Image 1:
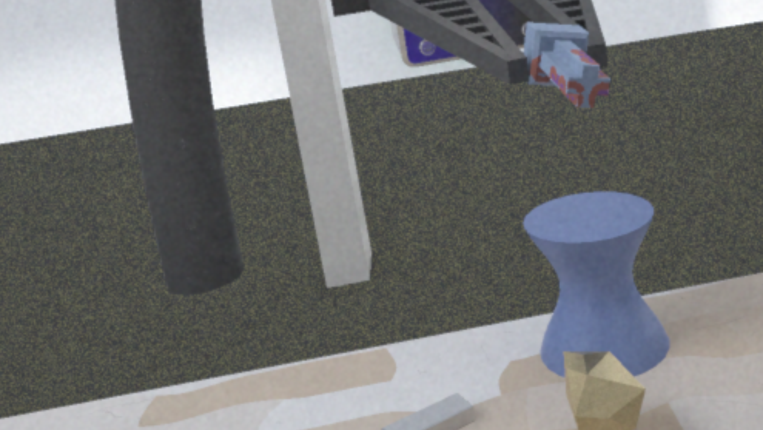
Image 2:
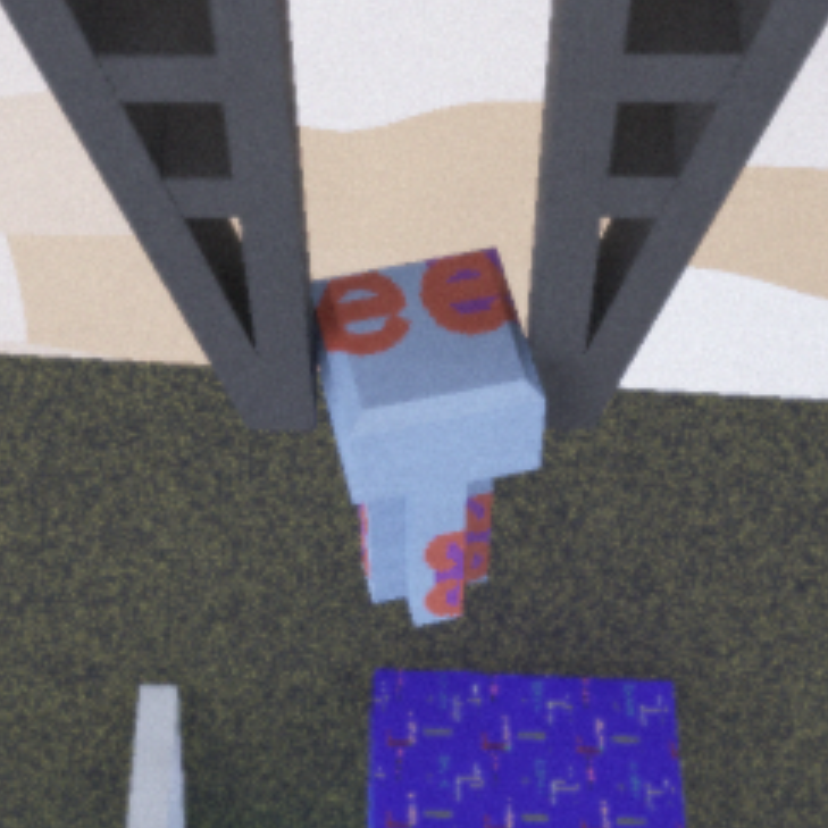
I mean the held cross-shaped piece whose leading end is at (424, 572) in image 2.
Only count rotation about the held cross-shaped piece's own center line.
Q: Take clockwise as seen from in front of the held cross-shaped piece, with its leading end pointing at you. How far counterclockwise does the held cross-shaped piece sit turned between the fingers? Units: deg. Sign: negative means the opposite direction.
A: -13.0

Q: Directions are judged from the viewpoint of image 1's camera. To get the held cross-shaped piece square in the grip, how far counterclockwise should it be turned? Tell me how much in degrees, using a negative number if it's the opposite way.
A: 13.0
